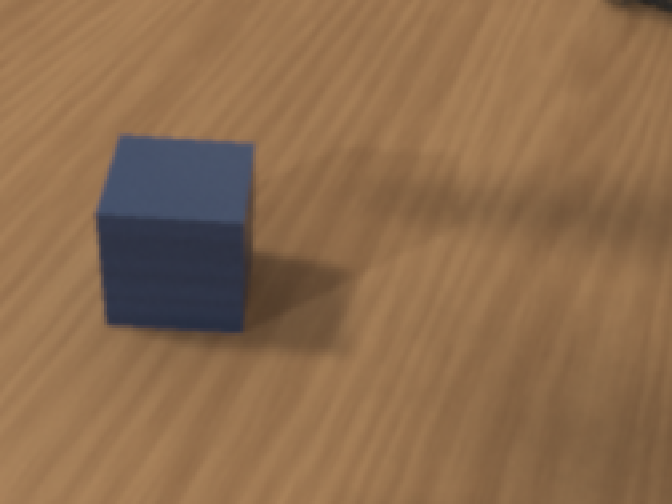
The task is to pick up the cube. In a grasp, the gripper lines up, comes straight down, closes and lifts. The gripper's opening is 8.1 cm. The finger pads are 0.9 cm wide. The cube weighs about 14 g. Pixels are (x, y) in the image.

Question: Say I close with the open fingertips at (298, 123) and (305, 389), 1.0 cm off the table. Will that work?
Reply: No
